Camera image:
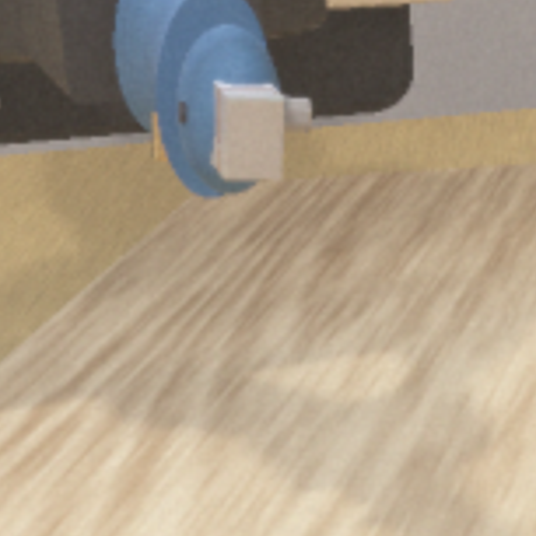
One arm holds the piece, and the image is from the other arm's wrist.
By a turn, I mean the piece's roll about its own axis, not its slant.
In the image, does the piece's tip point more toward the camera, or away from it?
Toward
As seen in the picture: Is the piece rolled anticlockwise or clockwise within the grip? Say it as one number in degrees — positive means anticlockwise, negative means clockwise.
-7
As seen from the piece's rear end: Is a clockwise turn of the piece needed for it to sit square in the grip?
Yes
